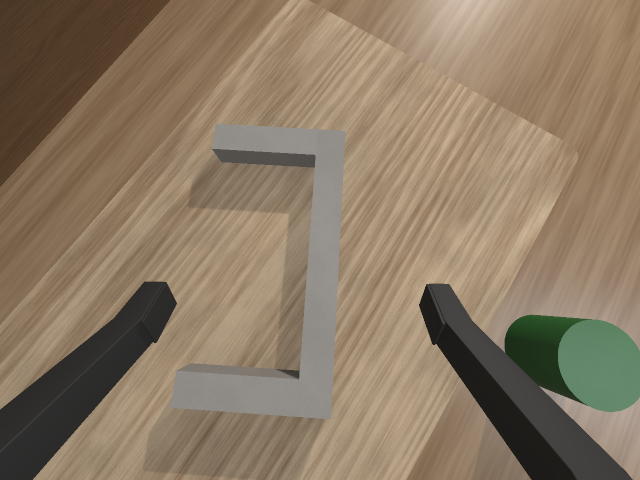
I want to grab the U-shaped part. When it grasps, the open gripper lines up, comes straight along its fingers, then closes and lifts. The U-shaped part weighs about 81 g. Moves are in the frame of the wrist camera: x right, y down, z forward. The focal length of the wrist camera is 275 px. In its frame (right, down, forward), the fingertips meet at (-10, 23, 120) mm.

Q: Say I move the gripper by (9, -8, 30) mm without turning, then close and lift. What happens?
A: It slips out as the fingers close.

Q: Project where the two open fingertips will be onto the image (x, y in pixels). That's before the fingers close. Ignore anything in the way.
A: (218, 267) and (417, 268)

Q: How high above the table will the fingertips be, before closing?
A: 22 mm

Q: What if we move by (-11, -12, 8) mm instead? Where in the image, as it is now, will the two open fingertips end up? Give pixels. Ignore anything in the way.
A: (157, 263) and (391, 265)

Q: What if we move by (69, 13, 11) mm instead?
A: (329, 315) and (558, 317)

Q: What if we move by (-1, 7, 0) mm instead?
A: (169, 309) and (419, 311)

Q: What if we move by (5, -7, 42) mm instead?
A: (220, 267) and (404, 269)

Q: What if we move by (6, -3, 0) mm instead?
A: (185, 285) and (435, 287)

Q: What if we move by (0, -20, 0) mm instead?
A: (172, 247) and (422, 249)

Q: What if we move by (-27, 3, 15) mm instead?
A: (134, 293) and (356, 294)

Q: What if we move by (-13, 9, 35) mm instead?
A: (182, 297) and (375, 298)
